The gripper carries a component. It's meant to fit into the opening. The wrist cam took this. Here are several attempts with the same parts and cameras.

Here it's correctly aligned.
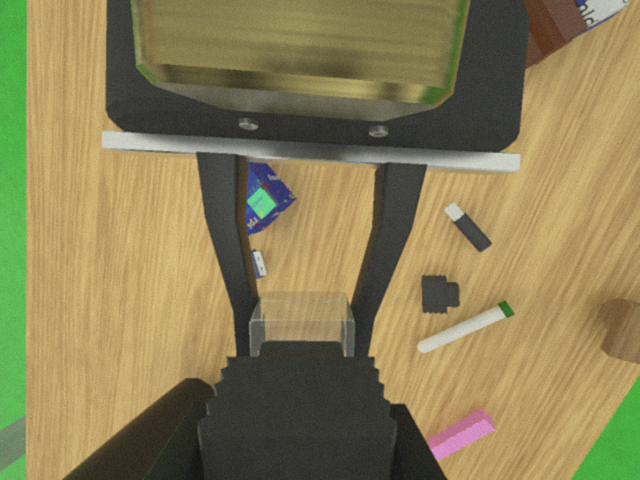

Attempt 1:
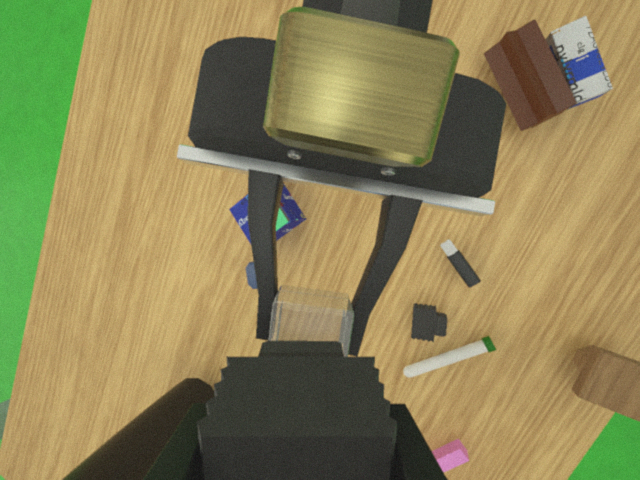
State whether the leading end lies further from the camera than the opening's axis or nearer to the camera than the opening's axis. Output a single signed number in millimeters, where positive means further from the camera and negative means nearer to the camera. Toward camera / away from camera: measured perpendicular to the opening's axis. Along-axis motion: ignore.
-5.2
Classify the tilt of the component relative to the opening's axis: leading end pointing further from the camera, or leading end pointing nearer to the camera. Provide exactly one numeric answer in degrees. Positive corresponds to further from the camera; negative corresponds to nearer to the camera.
-4
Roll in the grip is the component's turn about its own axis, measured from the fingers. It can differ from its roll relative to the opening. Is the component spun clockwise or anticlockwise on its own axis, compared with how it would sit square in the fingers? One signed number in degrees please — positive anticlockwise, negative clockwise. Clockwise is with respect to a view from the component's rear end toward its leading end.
0
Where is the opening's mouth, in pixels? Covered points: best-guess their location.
(309, 335)
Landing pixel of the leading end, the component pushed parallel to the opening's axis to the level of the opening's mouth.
(305, 322)

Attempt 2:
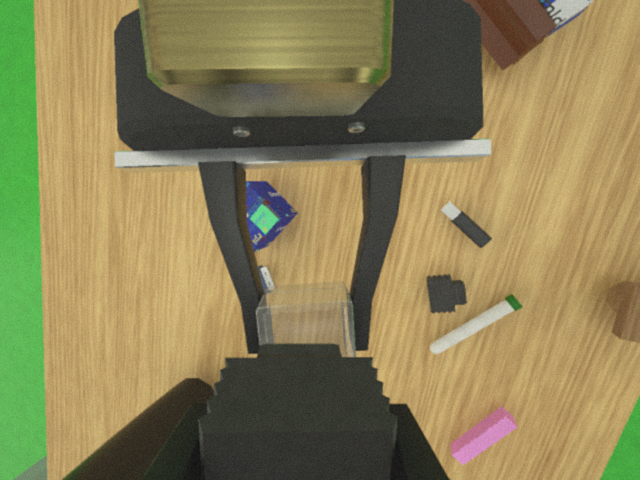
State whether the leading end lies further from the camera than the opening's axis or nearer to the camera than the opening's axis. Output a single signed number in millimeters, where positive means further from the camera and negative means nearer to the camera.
2.8
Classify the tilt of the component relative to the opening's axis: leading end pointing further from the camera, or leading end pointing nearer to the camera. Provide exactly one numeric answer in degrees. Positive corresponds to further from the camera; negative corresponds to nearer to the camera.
-1
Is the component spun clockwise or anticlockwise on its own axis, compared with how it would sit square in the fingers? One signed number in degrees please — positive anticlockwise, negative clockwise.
-1
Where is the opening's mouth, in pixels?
(306, 339)
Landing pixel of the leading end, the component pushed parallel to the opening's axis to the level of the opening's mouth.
(300, 346)

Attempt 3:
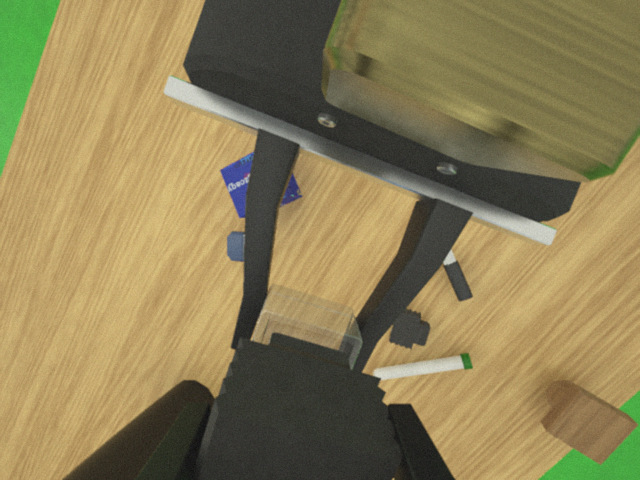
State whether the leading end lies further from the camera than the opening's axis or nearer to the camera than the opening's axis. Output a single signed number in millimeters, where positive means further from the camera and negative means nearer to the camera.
-0.3
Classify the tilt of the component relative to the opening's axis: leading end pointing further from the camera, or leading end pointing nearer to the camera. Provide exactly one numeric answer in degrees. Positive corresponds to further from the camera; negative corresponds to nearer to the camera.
0
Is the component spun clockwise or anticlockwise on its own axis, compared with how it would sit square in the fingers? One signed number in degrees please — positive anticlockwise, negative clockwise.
-18
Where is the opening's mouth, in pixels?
(301, 360)
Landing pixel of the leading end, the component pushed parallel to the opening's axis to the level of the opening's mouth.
(302, 359)

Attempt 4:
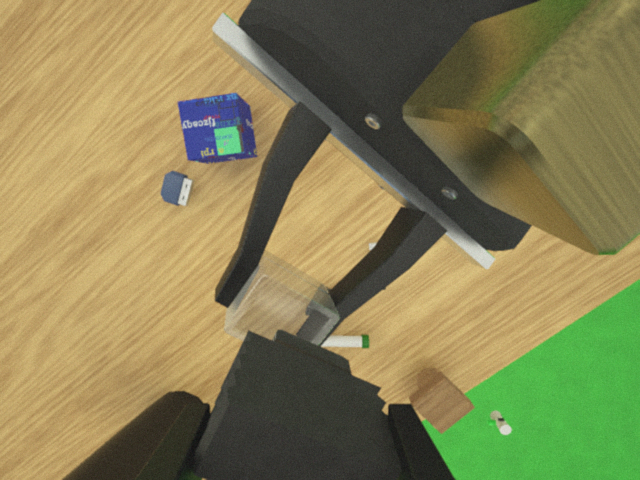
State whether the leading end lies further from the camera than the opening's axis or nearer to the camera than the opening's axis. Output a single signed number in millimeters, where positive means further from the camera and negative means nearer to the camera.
4.3
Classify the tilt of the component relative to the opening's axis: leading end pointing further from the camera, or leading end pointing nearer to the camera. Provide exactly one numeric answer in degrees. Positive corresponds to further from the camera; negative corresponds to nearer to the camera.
9
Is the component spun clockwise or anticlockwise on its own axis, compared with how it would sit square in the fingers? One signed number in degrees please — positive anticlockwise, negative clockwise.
-26
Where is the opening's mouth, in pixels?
(283, 324)
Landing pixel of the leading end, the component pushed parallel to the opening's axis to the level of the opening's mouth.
(295, 332)

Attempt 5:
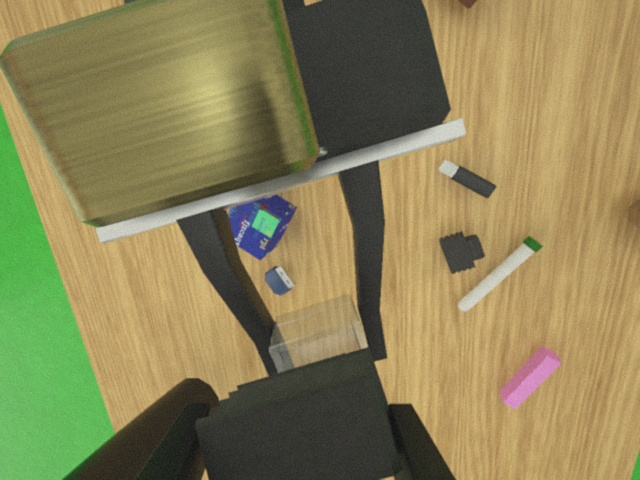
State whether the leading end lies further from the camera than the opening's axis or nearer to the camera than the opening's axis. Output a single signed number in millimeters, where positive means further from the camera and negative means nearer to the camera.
-0.9
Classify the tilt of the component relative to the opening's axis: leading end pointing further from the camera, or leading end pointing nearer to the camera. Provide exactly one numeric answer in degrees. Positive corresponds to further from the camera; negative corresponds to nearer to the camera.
20
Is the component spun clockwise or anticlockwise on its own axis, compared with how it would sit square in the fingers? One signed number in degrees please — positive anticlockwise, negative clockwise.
18
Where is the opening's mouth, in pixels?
(324, 365)
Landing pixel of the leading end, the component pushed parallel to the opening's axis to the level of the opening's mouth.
(317, 363)

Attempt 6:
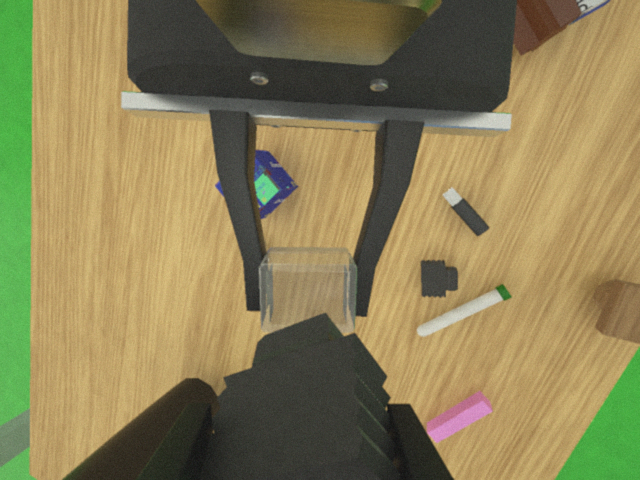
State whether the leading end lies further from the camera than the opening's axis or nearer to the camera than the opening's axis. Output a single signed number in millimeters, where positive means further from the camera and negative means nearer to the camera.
5.1
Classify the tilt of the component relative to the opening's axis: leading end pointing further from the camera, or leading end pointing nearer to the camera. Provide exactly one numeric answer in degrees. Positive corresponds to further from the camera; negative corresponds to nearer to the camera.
-22
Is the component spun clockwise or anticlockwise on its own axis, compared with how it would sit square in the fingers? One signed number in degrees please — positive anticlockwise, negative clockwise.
31
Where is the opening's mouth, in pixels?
(308, 299)
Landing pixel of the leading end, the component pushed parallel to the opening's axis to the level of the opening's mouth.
(307, 314)

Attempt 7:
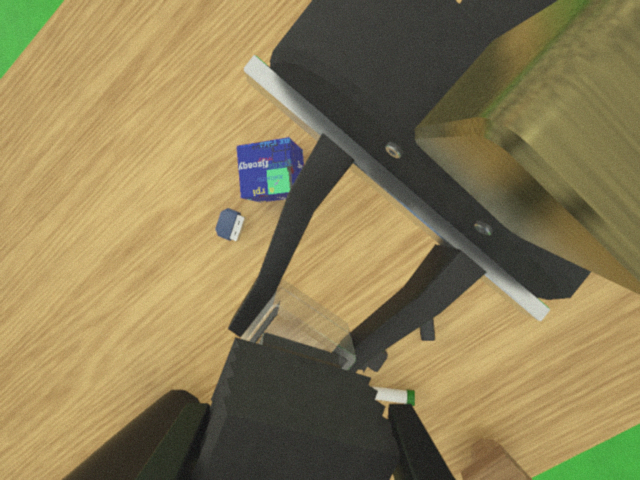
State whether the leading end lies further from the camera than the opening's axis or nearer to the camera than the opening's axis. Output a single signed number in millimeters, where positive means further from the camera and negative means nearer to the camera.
-1.9
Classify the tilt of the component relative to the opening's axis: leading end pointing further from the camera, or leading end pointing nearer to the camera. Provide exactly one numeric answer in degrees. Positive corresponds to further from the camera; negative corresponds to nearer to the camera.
1
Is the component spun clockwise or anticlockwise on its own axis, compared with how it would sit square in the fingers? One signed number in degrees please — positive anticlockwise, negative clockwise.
-22
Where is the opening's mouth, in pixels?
(294, 360)
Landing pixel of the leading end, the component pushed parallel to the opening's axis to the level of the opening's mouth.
(291, 354)
